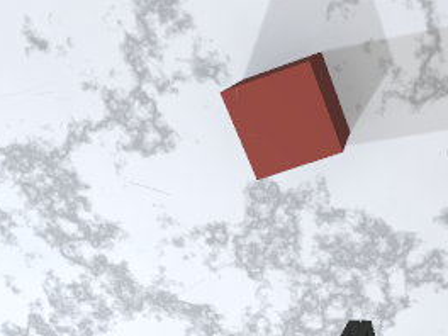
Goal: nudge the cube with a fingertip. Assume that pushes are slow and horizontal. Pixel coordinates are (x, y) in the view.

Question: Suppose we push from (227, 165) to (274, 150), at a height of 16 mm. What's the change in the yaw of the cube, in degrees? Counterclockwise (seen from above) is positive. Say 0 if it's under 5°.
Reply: 17

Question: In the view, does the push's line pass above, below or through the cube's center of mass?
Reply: Below it

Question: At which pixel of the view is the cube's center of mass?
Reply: (290, 113)
